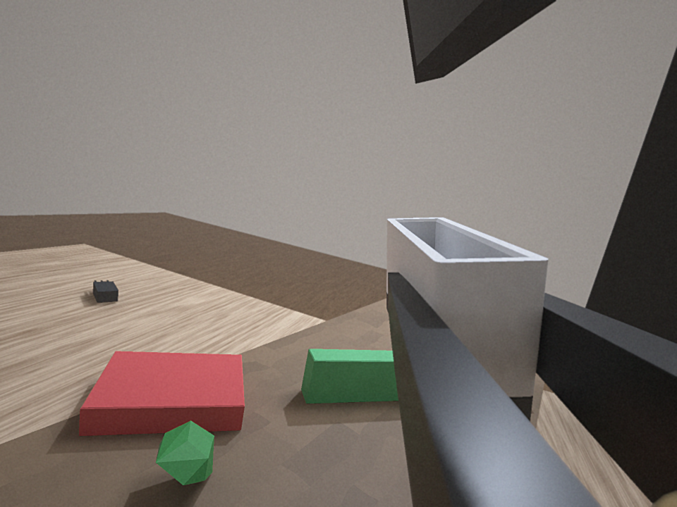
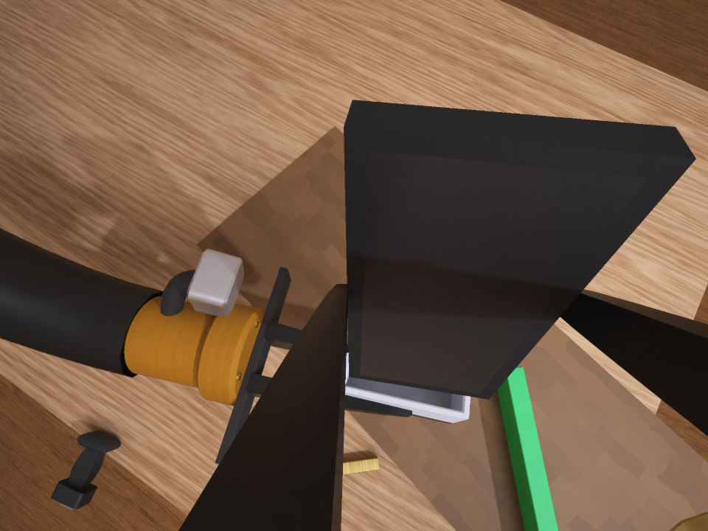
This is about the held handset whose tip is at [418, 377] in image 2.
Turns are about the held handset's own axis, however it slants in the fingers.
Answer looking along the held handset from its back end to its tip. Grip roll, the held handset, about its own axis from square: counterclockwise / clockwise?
clockwise
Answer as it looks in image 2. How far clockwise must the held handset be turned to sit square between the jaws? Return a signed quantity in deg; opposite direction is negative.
-9.4
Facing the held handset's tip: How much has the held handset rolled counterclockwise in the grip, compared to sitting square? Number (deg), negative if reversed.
9.4
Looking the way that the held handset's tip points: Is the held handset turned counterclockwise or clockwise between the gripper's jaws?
clockwise
